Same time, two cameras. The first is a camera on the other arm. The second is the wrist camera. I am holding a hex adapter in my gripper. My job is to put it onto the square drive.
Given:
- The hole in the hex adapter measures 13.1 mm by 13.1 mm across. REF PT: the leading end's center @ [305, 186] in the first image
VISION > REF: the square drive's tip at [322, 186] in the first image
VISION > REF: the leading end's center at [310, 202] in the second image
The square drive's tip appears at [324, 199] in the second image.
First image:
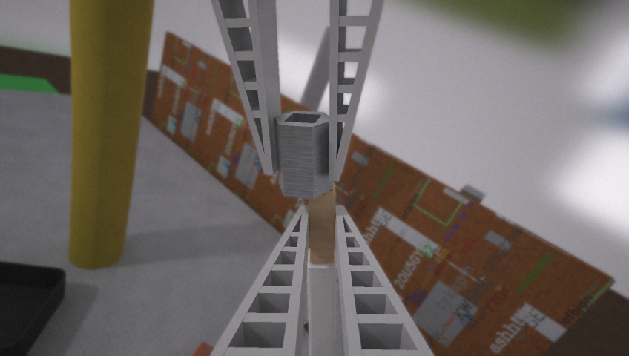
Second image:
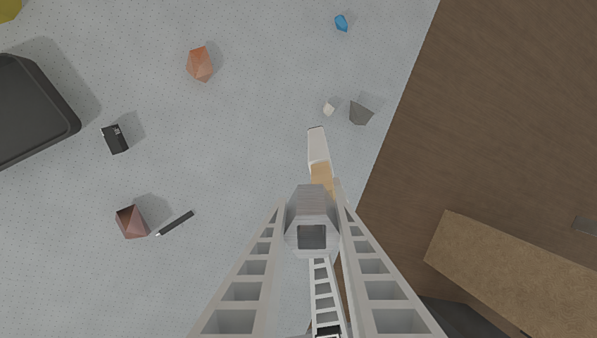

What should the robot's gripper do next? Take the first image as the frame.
Roll the hex adapter 12° counterclockwise, as seen from its back end. Move the hex adapter 8.0 mm right. Then slide it straight on.
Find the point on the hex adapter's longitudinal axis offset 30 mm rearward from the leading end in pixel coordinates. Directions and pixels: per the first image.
[303, 124]
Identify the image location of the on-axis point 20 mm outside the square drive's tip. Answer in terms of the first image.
[322, 146]
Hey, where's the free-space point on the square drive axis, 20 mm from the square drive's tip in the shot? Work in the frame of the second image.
[327, 218]
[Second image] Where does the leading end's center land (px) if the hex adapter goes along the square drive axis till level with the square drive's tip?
[310, 202]
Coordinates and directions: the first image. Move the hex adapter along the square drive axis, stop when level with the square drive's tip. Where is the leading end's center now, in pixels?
[305, 186]
